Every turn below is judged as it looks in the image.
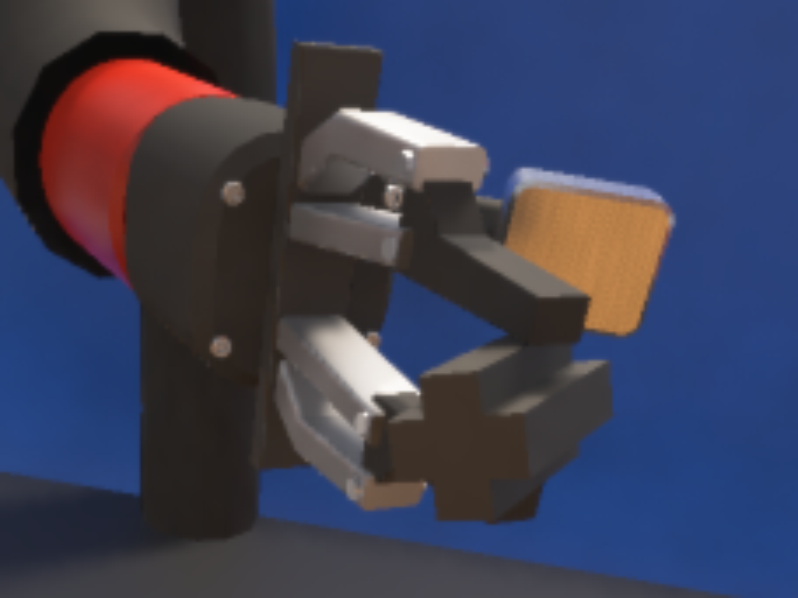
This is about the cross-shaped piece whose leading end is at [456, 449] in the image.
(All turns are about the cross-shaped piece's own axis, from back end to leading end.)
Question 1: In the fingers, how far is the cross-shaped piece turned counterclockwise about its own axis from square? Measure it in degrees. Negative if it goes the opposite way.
20

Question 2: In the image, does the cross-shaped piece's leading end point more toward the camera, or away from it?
Toward

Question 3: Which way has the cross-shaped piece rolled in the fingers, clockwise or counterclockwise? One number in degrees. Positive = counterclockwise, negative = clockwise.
20
